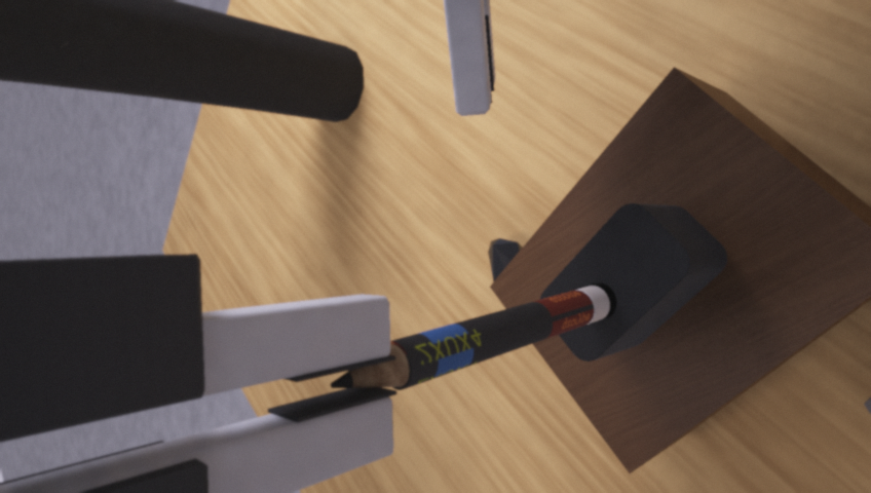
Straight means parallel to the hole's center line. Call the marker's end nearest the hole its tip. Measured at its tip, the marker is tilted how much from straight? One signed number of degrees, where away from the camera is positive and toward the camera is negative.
-4.0°
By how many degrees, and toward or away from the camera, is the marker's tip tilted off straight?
4.0 degrees, toward the camera.
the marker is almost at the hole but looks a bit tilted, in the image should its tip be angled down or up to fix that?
its tip should be angled down.
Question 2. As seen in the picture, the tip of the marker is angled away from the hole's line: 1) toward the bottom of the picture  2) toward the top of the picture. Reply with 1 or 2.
2
